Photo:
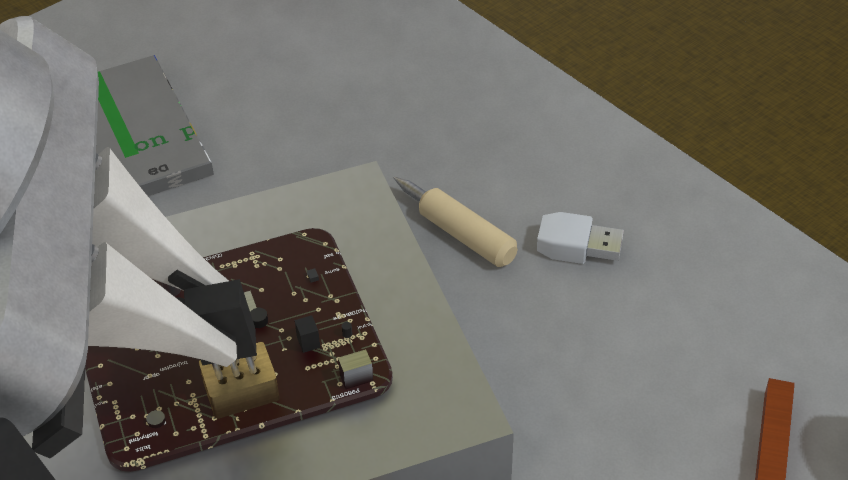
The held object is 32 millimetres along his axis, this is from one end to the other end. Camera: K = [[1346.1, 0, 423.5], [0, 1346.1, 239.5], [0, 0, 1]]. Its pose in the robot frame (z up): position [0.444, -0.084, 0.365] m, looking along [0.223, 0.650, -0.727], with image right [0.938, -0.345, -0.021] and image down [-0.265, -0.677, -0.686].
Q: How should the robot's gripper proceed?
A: Tilt the held object's tail end 5° to the right and 3° toward the viewer, pivoting on its bottom. Turn it 12° anticlockwise, as seen from its tail end. Then slide it straight in.

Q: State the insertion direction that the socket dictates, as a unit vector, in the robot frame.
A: [0.00, 0.00, -1.00]

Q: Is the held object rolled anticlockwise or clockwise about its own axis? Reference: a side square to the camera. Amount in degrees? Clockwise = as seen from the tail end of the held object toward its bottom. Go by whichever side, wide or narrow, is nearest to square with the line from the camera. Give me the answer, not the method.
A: Clockwise, 12°

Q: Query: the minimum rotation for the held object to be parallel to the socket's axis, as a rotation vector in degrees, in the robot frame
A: [3, 5, 0]

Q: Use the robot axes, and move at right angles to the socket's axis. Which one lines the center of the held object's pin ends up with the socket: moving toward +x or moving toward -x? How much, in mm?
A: +x, 0.2 mm
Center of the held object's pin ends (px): (236, 367)
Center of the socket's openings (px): (237, 369)
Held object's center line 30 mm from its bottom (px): (213, 301)
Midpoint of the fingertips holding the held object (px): (231, 325)
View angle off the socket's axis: 39°
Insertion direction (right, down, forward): [0.02, 0.69, 0.73]
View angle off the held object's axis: 42°
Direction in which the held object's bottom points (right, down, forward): [0.12, 0.70, 0.70]

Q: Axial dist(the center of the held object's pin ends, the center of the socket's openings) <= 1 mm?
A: Yes
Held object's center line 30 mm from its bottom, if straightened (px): (223, 302)
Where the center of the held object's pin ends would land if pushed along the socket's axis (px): (236, 369)
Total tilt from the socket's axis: 6°
